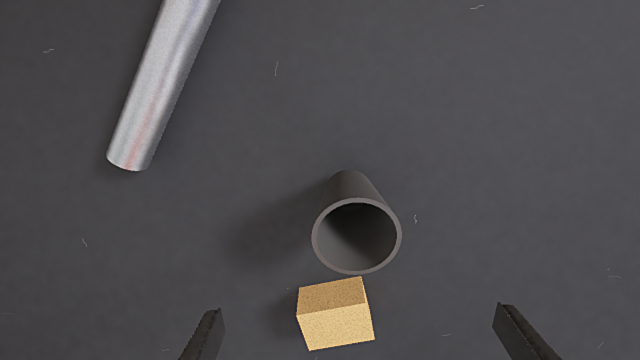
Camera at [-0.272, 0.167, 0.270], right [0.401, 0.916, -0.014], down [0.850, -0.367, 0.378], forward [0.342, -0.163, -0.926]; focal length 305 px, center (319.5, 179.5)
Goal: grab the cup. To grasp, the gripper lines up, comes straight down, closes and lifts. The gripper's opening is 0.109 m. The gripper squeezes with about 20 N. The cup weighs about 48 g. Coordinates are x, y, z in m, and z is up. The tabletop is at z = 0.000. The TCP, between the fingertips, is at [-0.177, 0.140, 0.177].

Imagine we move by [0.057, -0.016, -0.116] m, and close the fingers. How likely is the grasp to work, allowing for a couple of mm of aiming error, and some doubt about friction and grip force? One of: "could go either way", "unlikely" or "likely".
unlikely

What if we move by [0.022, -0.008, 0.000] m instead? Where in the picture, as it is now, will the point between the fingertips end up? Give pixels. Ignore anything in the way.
[358, 357]

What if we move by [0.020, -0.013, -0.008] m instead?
[344, 342]

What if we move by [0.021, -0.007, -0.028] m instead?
[354, 306]

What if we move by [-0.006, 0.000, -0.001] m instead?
[351, 304]

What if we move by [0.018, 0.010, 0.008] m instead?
[399, 356]

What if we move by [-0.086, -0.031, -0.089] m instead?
[240, 112]

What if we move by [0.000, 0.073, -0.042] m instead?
[488, 205]

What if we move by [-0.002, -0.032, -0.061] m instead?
[297, 250]
